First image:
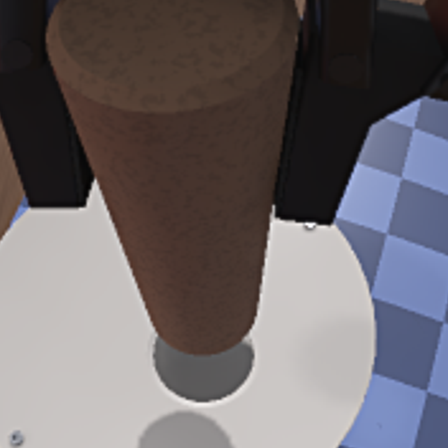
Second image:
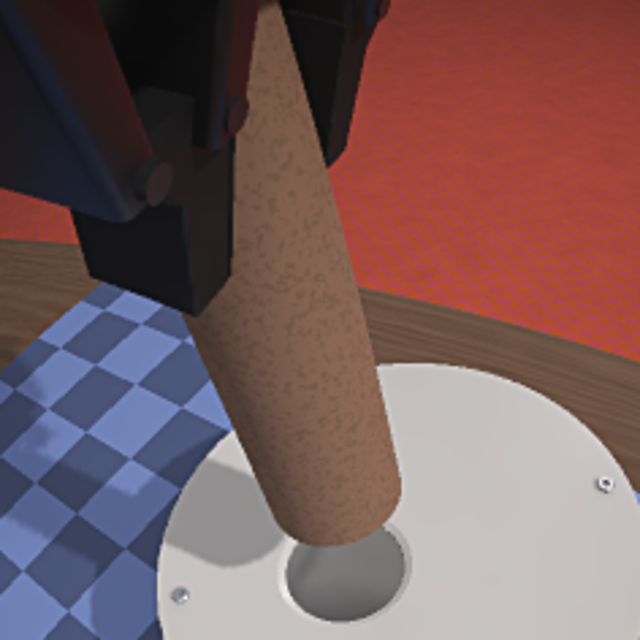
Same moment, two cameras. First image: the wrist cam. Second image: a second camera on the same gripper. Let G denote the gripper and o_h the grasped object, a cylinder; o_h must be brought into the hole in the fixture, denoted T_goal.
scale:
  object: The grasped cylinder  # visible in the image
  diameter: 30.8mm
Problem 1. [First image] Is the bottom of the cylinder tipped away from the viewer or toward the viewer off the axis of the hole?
away
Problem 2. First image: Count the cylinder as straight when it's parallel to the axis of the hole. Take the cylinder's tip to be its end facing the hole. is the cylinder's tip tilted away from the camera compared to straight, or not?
yes
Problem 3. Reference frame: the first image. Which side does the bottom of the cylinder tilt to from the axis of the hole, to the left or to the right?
right
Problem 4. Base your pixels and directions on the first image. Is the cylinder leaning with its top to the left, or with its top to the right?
Top to the left
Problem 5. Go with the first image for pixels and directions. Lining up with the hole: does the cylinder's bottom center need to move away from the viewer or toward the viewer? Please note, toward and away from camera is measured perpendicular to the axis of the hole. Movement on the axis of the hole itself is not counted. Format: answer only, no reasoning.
toward
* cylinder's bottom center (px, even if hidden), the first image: [203, 305]
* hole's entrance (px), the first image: [203, 353]
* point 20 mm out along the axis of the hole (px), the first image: [203, 332]
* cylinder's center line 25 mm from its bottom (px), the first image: [199, 274]
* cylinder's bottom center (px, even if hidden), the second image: [337, 497]
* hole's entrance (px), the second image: [344, 565]
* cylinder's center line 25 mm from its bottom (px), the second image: [312, 423]
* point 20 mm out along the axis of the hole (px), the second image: [332, 525]
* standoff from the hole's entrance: 32.8 mm
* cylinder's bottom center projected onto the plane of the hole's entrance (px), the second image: [355, 568]
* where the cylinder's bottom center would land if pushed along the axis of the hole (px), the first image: [203, 343]
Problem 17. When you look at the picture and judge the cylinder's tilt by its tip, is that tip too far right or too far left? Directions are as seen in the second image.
The tip is too far right.
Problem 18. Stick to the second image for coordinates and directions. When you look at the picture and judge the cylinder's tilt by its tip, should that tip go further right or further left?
The tip should go further left.
